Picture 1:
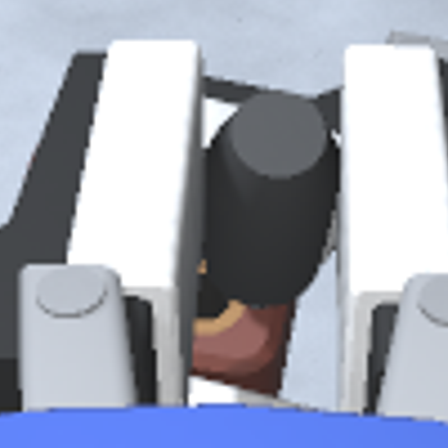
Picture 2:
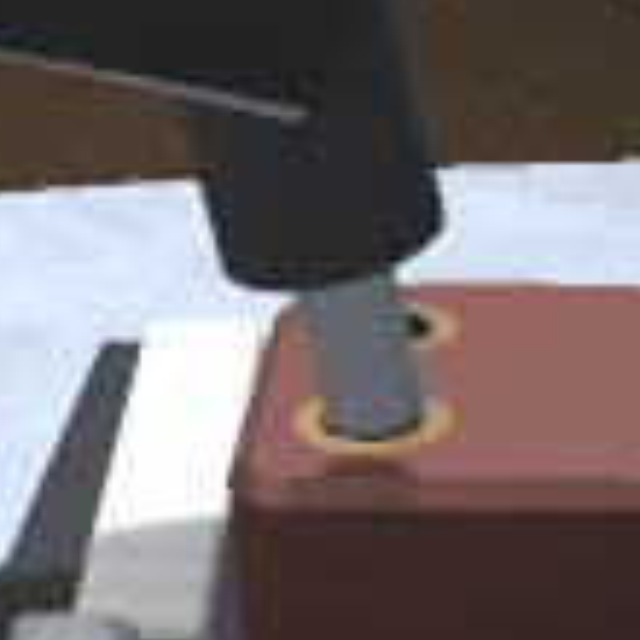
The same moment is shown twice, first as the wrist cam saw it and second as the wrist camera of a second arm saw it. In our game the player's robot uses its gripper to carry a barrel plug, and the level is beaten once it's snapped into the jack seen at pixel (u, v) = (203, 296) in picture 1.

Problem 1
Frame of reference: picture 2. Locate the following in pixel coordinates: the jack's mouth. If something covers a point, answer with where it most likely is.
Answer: [372, 420]
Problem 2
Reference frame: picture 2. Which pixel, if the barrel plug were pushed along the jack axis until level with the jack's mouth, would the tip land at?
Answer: [380, 463]
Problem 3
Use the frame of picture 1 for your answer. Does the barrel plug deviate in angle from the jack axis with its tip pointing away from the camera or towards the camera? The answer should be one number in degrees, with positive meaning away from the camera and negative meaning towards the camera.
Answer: 11
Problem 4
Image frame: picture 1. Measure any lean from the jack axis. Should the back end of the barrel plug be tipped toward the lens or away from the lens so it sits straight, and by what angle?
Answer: Away from the lens, 11°
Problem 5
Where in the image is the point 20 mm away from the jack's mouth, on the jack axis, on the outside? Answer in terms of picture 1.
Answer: [195, 193]
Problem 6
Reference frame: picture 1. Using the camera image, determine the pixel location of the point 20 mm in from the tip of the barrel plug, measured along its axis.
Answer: [266, 216]
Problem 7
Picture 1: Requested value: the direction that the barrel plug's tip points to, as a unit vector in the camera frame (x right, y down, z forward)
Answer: [-0.07, 0.31, 0.95]
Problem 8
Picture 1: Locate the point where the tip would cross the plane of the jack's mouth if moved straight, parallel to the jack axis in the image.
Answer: [257, 298]
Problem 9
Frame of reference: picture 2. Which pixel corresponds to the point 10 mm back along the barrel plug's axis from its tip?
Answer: [337, 256]
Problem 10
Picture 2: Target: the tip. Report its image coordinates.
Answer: [378, 420]
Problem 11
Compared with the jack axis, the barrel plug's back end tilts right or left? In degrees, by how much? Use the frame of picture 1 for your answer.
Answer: right, 2°
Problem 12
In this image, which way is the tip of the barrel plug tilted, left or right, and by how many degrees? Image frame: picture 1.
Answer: Left, 2 degrees
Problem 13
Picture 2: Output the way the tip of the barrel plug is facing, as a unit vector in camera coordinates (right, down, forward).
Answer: [0.18, 0.81, 0.55]
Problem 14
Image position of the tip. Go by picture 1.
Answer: [257, 286]
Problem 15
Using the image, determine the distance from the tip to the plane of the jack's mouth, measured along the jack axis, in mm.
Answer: 2.6 mm
